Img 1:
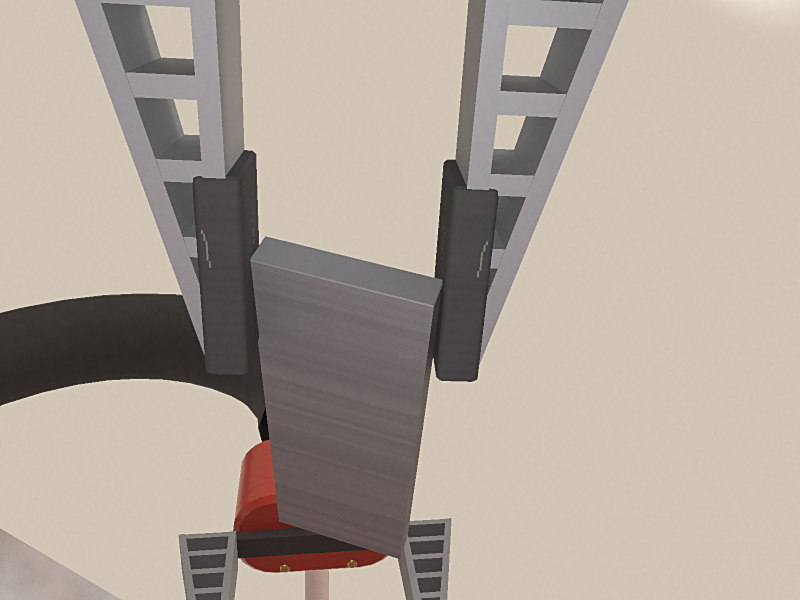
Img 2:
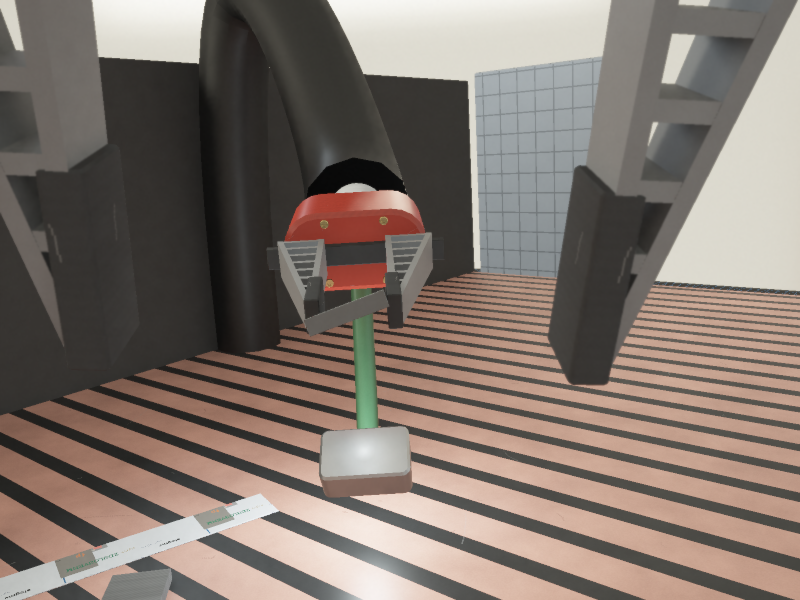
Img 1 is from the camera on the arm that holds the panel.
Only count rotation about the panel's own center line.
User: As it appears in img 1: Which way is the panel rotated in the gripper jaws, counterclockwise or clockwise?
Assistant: clockwise
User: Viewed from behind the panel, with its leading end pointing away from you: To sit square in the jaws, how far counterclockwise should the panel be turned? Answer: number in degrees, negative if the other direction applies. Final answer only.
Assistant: 17.3
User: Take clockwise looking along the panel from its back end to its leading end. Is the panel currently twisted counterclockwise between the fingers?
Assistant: no
